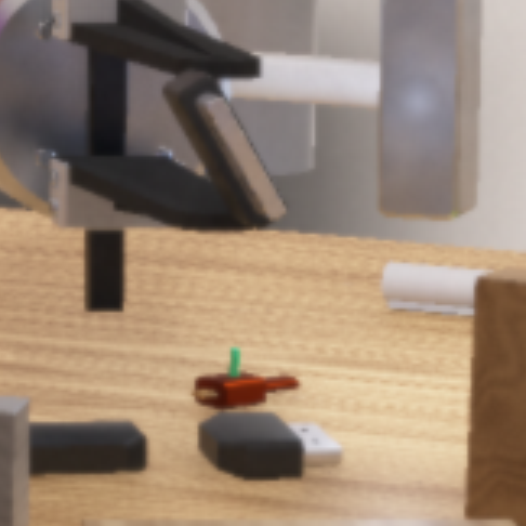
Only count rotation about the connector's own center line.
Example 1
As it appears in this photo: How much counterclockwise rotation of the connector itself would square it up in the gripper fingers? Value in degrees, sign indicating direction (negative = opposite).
-31.6
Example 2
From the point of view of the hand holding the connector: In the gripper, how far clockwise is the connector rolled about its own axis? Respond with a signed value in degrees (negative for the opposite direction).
+31.6
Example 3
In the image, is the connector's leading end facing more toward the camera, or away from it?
Toward
